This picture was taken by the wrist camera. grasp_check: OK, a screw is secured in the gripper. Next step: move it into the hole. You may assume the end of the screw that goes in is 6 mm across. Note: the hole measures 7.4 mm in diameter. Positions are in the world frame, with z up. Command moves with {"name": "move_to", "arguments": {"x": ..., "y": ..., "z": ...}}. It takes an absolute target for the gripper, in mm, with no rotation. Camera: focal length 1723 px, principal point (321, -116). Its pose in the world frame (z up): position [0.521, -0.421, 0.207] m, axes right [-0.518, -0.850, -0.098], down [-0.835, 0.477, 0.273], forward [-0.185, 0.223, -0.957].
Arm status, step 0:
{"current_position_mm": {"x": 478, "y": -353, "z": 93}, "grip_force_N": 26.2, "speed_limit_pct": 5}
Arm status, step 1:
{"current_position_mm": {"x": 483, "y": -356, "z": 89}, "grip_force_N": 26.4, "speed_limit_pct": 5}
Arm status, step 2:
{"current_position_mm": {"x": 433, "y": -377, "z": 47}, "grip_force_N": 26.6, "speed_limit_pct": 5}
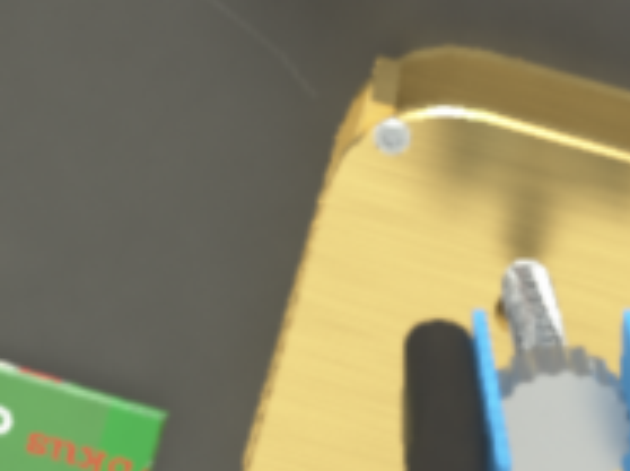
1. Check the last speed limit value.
5%
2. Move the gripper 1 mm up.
{"name": "move_to", "arguments": {"x": 433, "y": -377, "z": 48}}
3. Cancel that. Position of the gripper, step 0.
{"x": 478, "y": -353, "z": 93}
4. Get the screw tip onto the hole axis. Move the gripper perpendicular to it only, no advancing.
{"name": "move_to", "arguments": {"x": 427, "y": -374, "z": 47}}
